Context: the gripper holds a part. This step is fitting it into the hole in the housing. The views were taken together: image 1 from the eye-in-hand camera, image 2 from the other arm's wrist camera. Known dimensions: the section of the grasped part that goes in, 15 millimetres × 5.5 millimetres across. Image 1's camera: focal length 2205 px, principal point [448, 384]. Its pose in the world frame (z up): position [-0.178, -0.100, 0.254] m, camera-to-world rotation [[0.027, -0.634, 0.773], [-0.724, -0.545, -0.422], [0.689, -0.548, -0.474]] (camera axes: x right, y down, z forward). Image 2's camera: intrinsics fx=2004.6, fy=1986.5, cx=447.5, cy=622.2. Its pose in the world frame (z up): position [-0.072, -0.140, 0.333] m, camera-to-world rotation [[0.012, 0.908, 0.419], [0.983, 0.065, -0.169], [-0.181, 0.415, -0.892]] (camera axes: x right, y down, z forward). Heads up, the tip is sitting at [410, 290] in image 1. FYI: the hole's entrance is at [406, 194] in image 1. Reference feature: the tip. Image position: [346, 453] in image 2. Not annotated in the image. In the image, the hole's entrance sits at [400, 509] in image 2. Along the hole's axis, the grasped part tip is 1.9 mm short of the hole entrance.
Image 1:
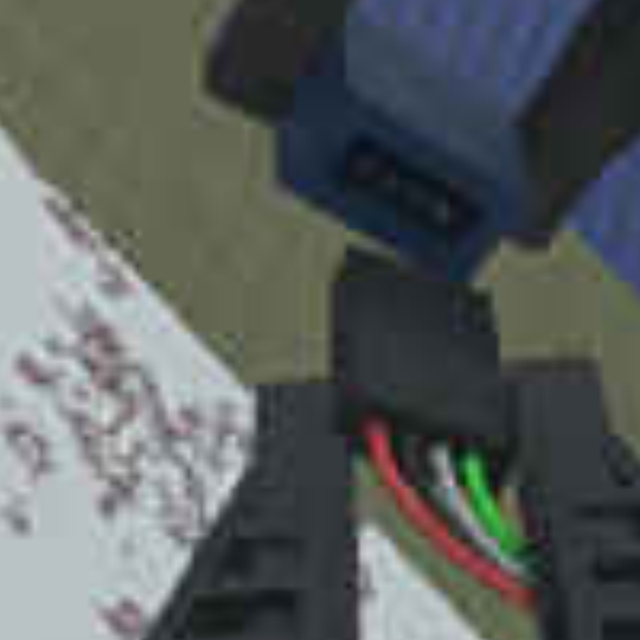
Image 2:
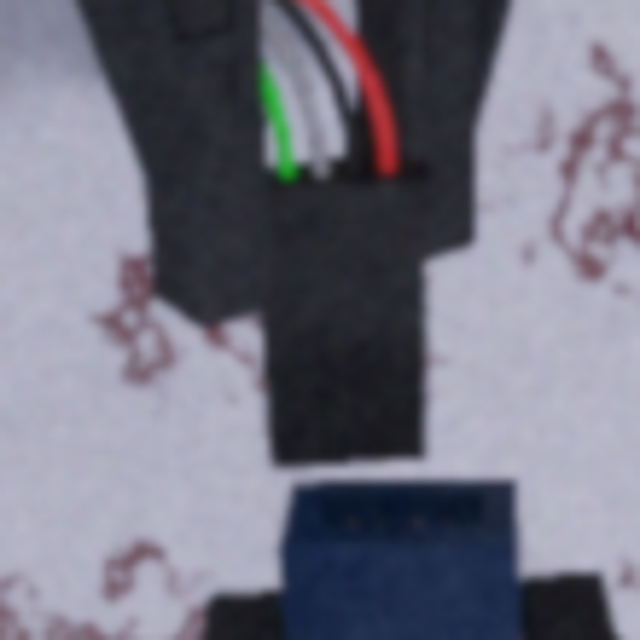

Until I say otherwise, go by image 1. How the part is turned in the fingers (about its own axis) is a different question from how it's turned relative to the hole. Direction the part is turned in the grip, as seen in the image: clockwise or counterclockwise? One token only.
clockwise
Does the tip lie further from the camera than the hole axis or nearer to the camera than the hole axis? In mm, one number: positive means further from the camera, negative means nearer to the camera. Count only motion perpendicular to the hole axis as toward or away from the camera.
9
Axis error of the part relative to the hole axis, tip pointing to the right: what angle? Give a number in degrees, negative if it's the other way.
2
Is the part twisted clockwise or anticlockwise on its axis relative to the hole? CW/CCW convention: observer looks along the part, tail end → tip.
Anticlockwise
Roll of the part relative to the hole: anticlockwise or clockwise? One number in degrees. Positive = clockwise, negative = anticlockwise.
-12
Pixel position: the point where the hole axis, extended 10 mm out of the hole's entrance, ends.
[414, 244]
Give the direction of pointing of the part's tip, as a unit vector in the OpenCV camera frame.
[-0.05, -0.51, 0.86]
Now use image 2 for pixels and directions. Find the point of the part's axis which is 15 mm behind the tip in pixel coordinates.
[342, 313]
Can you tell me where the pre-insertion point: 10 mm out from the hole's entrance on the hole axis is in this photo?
[394, 417]
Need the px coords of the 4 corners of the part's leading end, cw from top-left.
[266, 445], [418, 433], [426, 461], [271, 473]
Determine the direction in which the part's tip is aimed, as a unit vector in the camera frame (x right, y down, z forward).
[0.00, 0.82, 0.57]
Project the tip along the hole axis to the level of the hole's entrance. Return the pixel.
[347, 470]
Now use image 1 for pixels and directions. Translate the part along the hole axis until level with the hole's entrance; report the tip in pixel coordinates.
[408, 280]
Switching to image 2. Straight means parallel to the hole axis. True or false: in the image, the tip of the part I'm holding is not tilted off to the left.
False
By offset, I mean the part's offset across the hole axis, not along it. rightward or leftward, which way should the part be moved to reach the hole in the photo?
rightward
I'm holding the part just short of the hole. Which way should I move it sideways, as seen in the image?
Right.
